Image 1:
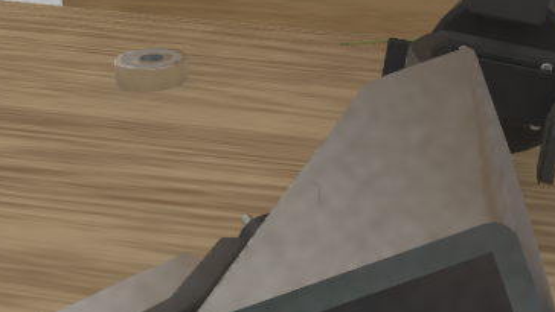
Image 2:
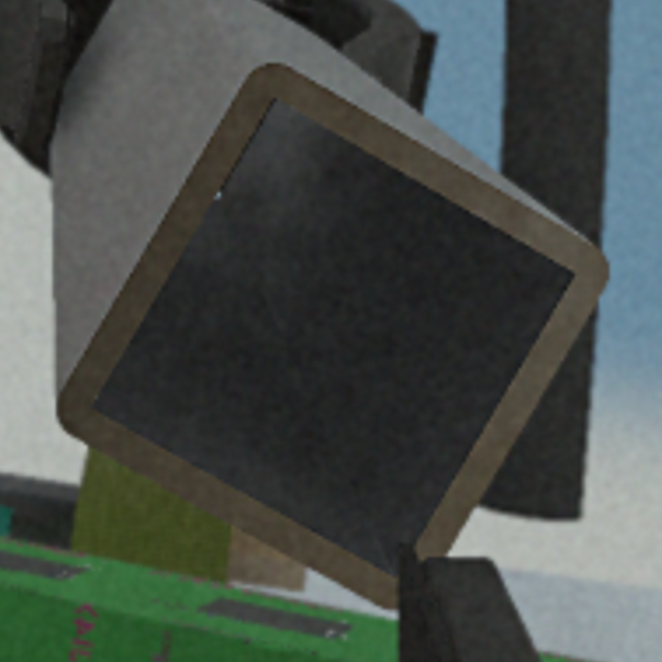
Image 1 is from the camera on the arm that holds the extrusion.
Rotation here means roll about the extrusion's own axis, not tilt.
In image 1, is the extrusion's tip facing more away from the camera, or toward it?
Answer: away
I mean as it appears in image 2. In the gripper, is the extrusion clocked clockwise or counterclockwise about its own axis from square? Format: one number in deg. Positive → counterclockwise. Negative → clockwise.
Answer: -19
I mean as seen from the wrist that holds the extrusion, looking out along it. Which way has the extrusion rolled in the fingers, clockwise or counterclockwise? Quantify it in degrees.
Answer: counterclockwise, 19°
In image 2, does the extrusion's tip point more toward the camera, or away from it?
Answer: toward
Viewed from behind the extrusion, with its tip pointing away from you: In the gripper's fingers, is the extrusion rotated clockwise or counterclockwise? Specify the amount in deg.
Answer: counterclockwise, 19°
